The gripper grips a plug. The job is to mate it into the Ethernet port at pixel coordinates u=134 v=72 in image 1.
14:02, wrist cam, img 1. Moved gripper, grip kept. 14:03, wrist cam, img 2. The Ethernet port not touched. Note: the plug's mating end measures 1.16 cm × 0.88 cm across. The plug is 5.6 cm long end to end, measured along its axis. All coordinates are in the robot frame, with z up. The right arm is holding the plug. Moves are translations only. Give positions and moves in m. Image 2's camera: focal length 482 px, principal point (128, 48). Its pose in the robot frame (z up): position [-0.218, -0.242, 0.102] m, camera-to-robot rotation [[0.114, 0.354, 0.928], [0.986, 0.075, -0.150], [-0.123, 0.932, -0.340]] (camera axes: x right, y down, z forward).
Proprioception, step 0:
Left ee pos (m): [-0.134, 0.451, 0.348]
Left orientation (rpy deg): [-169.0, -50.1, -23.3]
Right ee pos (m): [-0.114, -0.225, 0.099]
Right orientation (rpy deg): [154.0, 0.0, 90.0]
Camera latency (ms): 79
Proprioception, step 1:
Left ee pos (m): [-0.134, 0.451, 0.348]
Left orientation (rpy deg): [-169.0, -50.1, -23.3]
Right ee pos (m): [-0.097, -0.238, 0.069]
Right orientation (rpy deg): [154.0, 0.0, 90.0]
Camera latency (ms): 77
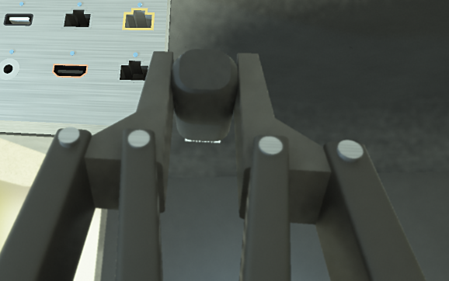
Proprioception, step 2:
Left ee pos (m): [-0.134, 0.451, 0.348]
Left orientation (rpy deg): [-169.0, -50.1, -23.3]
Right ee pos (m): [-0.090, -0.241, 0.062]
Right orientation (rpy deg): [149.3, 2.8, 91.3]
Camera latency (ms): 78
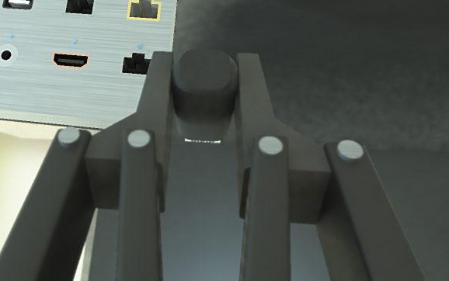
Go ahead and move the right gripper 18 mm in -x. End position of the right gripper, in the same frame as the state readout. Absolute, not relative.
[-0.108, -0.241, 0.062]
